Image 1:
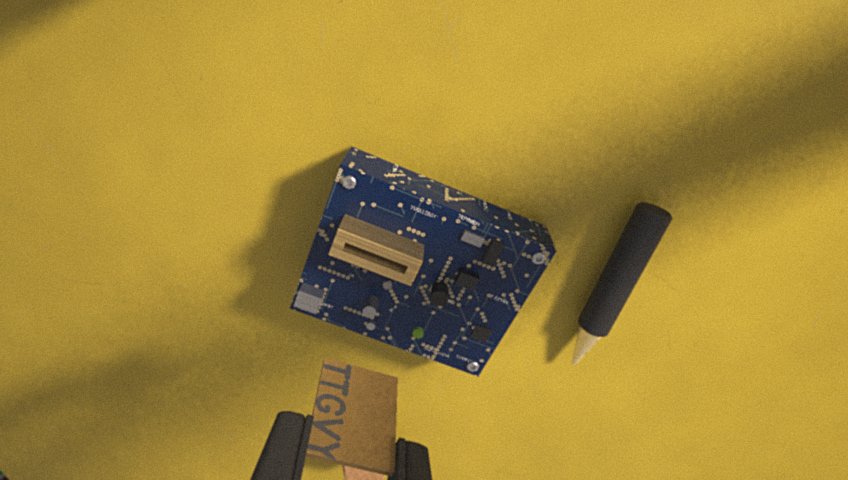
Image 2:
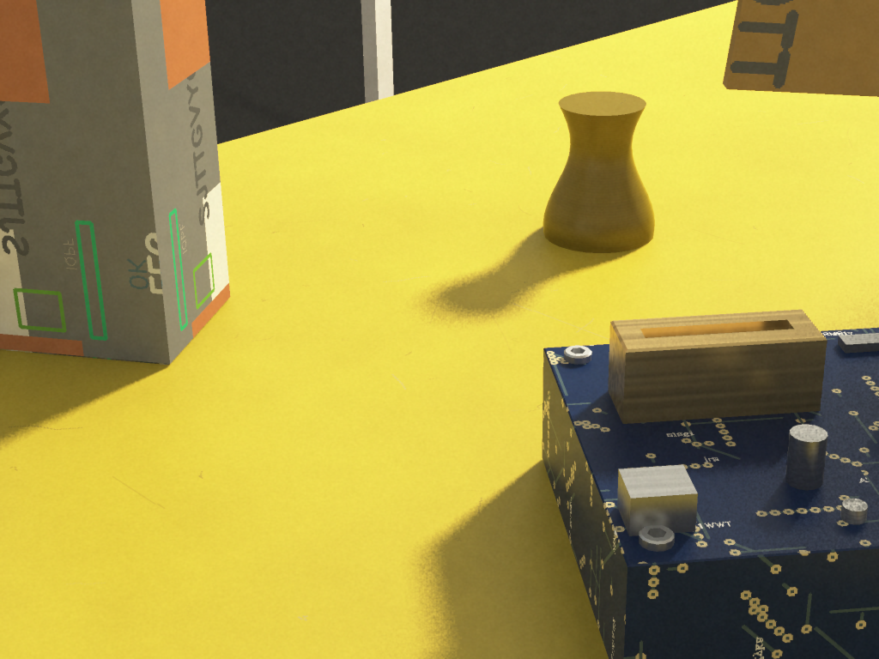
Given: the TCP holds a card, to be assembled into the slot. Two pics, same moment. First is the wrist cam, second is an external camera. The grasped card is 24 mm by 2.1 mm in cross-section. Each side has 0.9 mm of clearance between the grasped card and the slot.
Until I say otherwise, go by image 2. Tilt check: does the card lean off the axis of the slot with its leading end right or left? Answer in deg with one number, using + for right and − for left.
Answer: -7
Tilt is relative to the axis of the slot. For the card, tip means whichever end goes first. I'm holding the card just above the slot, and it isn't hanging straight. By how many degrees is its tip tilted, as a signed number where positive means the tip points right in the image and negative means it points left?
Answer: -7°
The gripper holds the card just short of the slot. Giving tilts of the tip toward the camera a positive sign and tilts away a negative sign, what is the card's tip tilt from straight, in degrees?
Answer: -2°
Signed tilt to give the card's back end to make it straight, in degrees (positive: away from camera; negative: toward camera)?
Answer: +2°
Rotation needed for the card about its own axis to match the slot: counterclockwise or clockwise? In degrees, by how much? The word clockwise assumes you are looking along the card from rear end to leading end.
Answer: 0°
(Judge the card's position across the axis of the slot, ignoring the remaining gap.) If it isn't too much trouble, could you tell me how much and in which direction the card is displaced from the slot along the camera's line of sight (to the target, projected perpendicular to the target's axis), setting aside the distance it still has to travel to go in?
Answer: 11 mm toward the camera
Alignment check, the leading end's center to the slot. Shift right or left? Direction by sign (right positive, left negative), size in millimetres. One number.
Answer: -10
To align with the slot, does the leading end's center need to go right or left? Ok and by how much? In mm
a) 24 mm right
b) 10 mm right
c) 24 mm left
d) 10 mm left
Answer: d
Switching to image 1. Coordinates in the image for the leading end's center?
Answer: (361, 369)
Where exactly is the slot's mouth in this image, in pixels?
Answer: (375, 258)
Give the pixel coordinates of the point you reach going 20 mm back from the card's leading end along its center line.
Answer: (354, 424)
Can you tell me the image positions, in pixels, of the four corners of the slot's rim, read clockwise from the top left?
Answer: (345, 242), (408, 266), (404, 274), (342, 250)
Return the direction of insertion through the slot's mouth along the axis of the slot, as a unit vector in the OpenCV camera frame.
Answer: [0.06, -0.44, 0.90]
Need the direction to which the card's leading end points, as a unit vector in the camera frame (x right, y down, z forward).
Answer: [0.00, -0.53, 0.85]
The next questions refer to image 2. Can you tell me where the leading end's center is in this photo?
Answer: (801, 91)
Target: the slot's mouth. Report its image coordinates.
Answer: (717, 328)
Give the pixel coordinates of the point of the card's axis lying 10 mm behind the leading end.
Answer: (815, 25)
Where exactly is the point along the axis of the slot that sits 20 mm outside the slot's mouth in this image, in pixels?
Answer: (724, 218)
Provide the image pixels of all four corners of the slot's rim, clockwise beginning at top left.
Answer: (640, 328), (787, 319), (794, 328), (645, 338)
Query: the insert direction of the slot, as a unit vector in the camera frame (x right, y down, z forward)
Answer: [0.02, 0.91, 0.42]
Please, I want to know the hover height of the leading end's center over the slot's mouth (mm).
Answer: 45
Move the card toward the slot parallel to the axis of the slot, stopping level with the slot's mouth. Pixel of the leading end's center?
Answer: (778, 360)
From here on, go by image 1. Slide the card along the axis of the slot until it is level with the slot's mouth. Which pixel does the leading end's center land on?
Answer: (379, 291)
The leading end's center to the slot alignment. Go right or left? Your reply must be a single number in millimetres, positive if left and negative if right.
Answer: 4
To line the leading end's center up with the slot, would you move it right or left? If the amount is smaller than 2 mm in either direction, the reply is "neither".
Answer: left
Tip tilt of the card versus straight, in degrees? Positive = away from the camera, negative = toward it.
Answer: -5°
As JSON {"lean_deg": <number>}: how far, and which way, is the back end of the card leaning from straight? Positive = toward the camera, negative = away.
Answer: {"lean_deg": -5}
